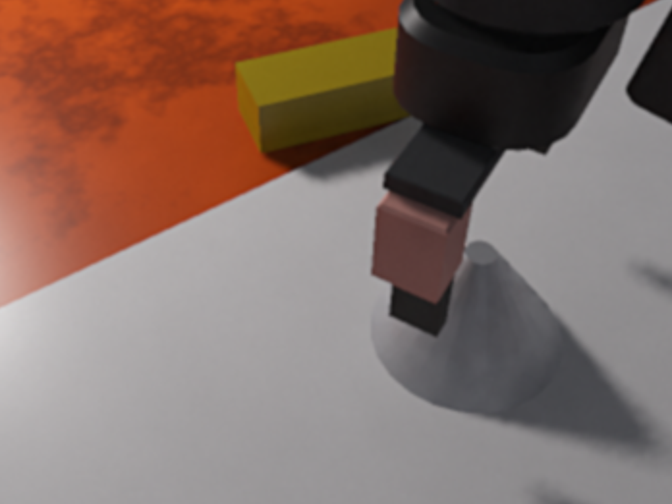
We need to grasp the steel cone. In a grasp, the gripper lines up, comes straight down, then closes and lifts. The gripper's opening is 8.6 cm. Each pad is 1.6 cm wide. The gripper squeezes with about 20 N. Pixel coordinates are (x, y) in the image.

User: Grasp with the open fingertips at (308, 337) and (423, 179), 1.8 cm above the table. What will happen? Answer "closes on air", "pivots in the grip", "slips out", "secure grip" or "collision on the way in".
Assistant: closes on air
